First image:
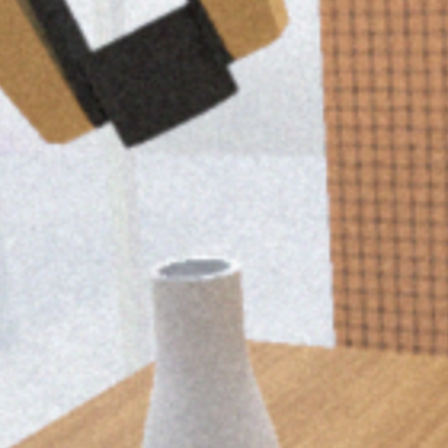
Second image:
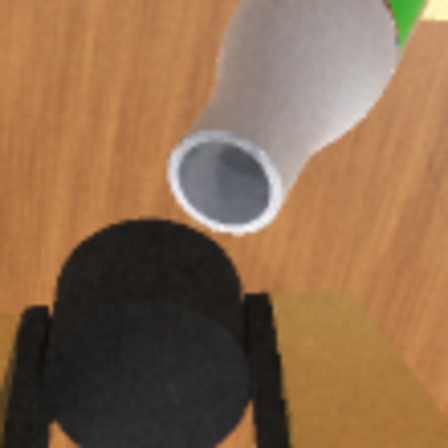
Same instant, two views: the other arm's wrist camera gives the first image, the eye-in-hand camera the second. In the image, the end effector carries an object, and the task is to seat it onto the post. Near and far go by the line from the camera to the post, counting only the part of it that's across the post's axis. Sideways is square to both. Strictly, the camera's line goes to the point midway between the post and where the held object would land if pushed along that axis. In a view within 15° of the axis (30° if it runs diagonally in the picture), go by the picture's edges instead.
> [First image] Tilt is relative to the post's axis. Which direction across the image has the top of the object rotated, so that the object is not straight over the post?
Left
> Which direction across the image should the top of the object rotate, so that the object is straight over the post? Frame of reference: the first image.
Right
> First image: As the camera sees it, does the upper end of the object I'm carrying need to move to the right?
Yes
